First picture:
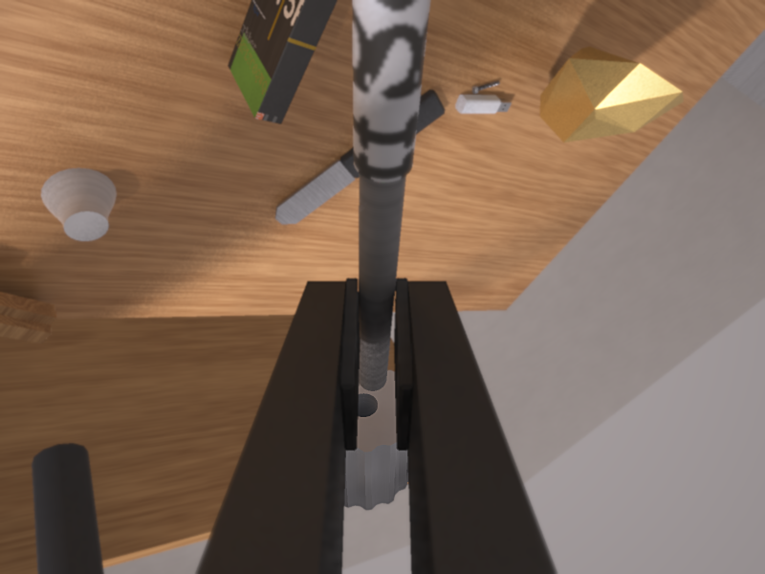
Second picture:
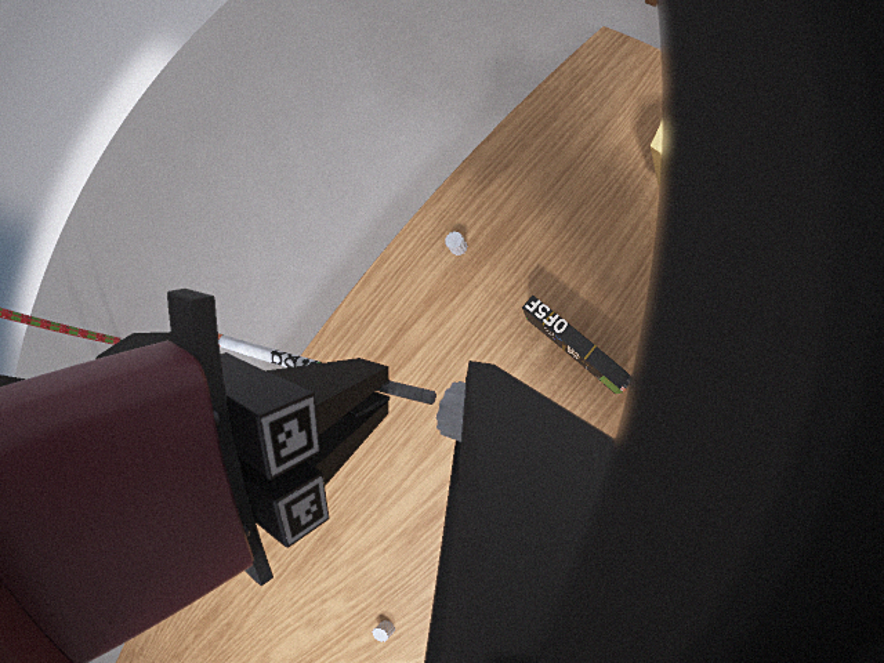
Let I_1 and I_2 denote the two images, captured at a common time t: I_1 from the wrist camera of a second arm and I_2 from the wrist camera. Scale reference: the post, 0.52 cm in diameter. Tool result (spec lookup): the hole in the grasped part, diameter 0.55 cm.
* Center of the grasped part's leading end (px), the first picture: (363, 405)
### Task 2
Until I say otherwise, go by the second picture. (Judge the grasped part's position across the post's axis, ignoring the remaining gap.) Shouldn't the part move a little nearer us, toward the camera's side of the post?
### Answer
No
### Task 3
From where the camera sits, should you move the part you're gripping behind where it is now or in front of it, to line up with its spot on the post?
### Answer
Behind
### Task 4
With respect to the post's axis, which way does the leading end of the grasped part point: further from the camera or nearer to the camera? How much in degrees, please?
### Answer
Further, 12 degrees
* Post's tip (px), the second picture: (434, 398)
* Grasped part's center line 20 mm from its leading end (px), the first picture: (364, 461)
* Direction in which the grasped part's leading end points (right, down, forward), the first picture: [0.01, -0.74, -0.67]
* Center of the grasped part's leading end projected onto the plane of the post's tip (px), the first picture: (363, 387)
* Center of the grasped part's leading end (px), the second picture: (451, 408)
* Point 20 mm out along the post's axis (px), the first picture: (370, 422)
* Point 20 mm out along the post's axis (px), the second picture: (488, 410)
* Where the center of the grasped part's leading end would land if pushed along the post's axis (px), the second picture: (432, 403)
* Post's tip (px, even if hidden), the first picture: (372, 379)
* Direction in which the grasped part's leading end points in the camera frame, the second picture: [-0.85, -0.18, 0.50]
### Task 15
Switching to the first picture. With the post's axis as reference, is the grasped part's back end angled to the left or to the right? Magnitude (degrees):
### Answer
Right, 2 degrees
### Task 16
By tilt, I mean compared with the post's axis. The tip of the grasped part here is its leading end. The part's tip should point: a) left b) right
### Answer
b
